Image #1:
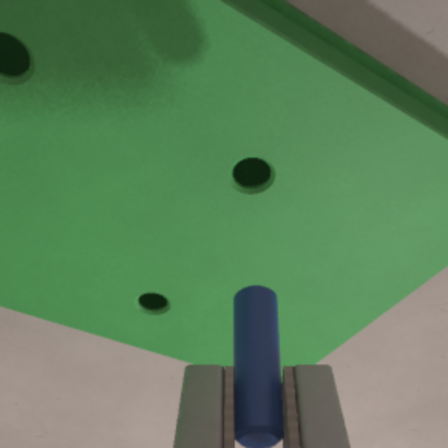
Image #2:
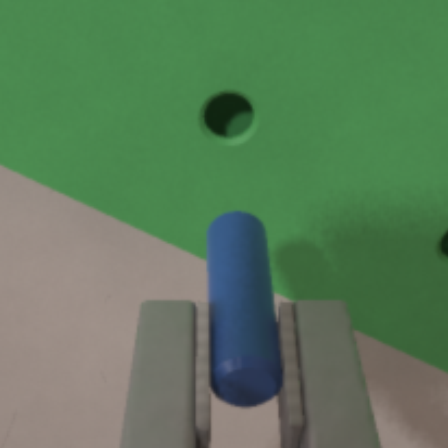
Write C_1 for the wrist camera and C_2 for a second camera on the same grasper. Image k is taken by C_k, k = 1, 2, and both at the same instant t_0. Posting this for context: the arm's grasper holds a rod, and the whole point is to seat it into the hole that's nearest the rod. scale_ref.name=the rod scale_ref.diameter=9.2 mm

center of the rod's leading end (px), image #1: (255, 295)
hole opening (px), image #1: (251, 175)
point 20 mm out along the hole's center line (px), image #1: (253, 238)
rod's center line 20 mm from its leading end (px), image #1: (257, 378)
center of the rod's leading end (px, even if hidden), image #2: (236, 232)
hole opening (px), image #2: (229, 118)
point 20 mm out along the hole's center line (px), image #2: (232, 176)
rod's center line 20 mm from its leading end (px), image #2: (242, 318)
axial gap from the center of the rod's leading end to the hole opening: 36 mm
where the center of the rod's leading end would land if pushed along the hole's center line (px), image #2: (229, 118)
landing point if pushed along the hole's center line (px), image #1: (251, 176)
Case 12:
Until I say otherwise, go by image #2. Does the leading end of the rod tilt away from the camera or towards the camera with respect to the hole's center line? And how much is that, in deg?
0°
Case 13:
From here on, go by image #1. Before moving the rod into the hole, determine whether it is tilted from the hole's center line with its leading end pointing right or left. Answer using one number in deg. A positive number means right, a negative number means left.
0
